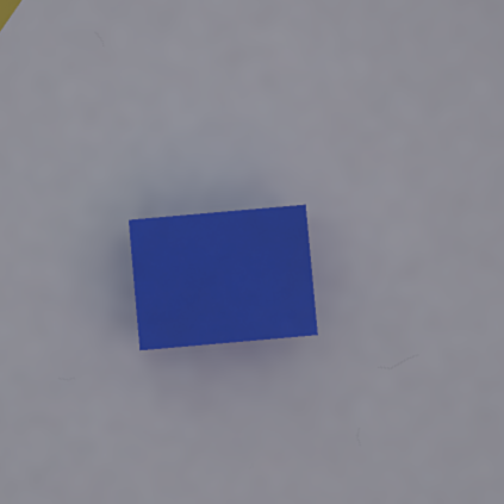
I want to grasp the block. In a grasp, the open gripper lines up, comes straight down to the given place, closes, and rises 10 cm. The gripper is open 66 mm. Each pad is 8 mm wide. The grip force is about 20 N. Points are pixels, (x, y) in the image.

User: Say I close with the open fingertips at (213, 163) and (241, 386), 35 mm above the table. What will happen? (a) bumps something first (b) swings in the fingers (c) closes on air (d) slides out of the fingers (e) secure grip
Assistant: c
